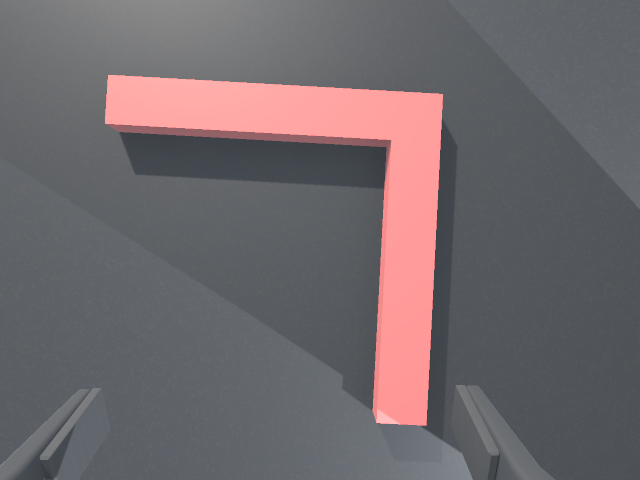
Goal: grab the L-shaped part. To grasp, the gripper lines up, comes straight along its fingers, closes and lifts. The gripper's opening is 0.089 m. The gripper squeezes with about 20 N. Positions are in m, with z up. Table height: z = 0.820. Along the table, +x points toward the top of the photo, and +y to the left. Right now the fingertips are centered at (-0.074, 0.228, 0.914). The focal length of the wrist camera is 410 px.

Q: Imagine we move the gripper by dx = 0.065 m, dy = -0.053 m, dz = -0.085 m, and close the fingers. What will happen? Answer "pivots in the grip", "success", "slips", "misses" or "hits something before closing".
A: success
